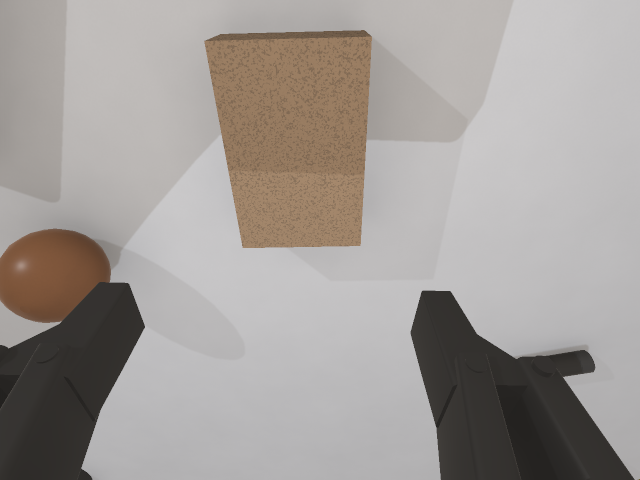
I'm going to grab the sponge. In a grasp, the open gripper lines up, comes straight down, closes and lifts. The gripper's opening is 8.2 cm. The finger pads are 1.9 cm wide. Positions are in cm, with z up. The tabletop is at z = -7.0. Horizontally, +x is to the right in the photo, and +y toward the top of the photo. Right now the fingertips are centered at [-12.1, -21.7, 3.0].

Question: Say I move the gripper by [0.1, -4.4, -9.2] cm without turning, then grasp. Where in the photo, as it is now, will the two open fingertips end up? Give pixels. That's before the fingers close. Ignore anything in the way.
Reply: [228, 244] and [370, 248]

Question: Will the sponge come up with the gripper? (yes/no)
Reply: no
